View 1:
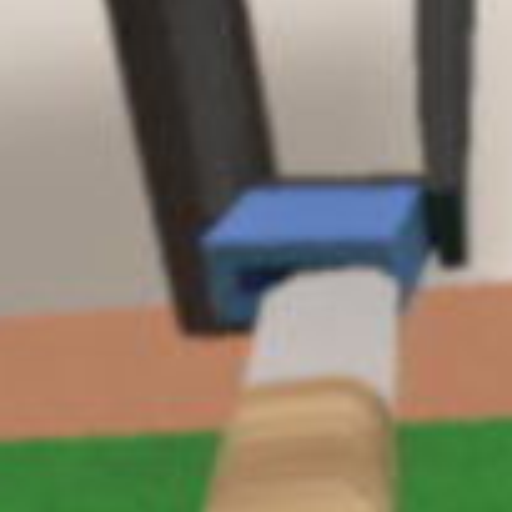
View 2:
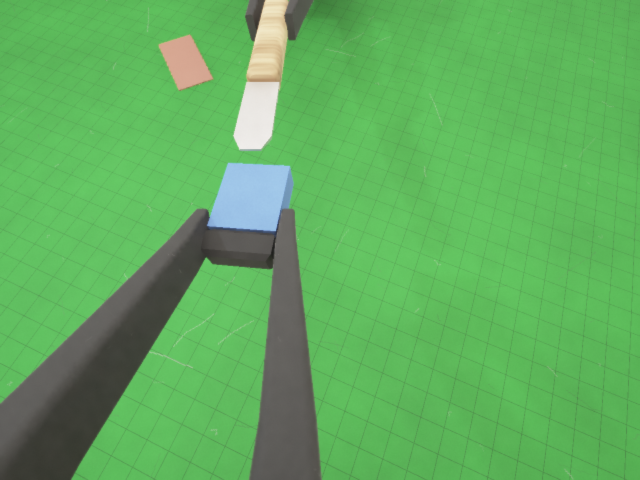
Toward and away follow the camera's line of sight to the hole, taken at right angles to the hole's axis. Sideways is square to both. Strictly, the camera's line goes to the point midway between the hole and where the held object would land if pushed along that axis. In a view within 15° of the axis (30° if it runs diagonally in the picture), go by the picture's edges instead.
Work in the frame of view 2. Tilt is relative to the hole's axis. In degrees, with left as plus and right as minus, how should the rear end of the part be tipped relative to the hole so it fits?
-4.1°
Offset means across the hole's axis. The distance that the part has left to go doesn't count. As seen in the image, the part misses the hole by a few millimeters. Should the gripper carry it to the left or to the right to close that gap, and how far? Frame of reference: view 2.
To the right, 7.1 mm
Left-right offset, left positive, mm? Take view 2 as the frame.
7.1 mm
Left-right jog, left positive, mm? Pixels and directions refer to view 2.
-7.1 mm
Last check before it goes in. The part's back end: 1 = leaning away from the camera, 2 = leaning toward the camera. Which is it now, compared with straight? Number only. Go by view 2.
1
